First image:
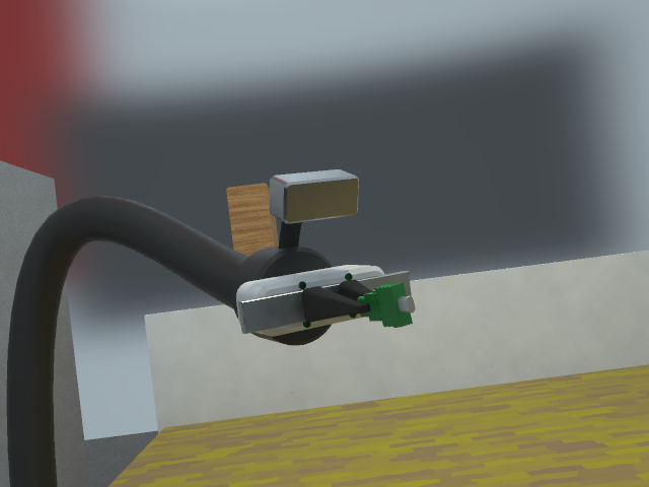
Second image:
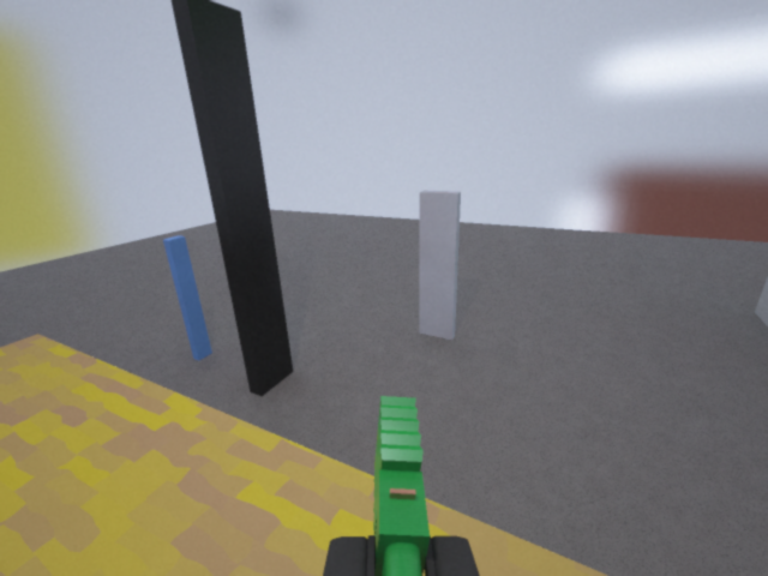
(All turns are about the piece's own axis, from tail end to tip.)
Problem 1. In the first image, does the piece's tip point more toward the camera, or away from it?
Toward
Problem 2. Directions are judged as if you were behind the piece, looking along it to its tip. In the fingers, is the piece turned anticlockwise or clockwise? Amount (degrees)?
Clockwise, 4 degrees
